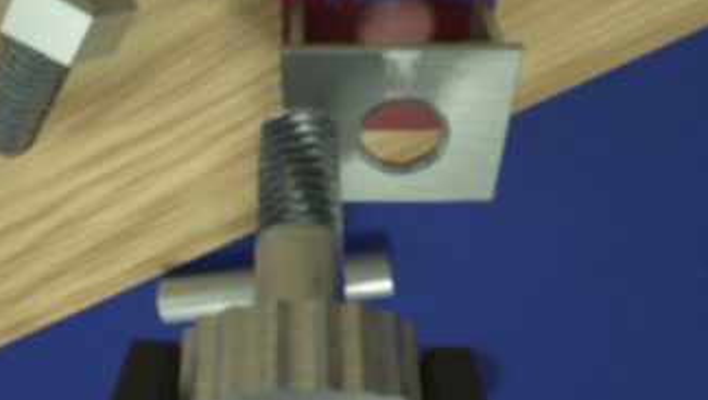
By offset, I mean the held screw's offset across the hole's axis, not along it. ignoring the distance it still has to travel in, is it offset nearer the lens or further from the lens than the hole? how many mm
nearer the lens, 12 mm
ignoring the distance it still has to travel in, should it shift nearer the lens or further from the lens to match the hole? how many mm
further from the lens, 12 mm
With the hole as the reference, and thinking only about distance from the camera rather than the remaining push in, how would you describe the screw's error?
Closer to the camera than the target
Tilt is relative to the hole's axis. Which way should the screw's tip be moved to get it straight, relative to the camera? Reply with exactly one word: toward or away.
away
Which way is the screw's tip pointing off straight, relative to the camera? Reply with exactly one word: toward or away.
toward
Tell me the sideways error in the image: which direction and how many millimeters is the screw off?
Left, 26 mm
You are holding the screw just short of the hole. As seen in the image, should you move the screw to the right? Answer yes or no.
Yes
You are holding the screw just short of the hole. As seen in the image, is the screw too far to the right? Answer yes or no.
No
